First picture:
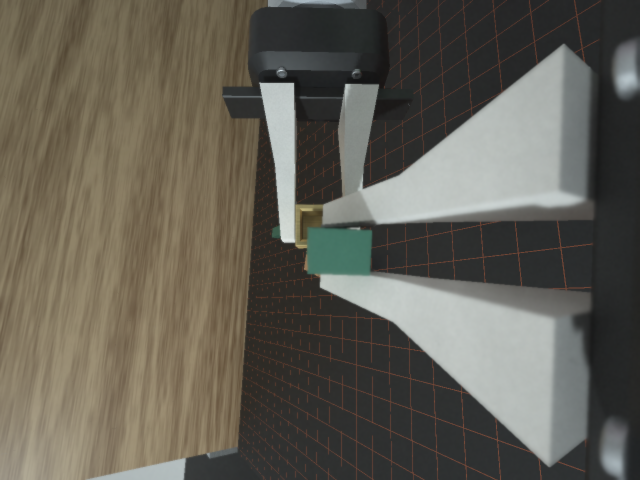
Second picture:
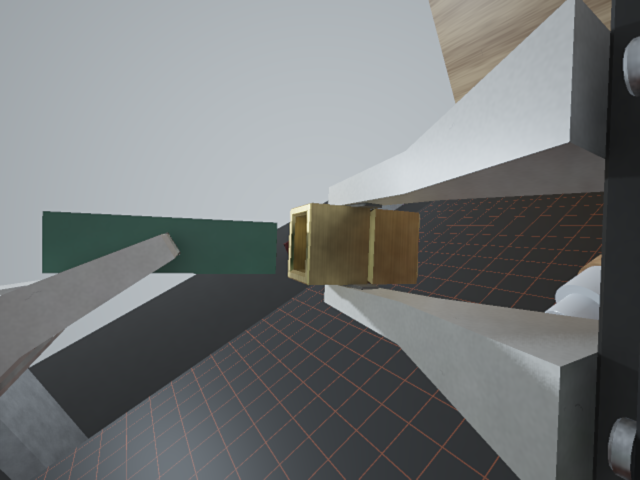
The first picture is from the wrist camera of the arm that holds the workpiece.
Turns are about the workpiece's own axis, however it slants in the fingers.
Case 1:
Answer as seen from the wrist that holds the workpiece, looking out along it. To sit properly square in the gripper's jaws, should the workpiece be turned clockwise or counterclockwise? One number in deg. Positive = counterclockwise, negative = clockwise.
0
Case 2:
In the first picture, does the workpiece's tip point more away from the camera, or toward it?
away
